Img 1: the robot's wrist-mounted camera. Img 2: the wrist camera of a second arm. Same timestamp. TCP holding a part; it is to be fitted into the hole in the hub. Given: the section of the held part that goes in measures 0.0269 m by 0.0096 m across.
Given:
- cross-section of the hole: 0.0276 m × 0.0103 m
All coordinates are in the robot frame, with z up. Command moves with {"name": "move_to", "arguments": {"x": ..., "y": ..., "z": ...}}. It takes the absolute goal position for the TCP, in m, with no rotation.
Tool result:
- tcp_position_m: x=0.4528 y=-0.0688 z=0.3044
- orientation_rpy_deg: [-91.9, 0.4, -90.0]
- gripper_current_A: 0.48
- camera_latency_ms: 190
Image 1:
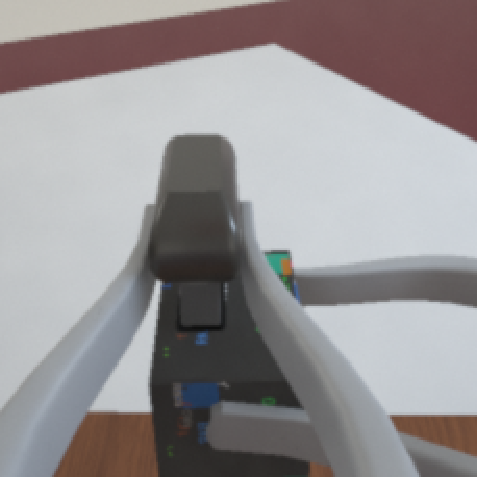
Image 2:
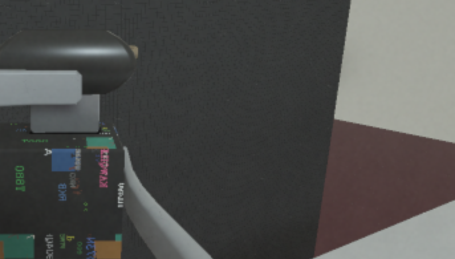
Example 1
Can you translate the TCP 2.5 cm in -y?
{"name": "move_to", "arguments": {"x": 0.4528, "y": -0.0938, "z": 0.3044}}
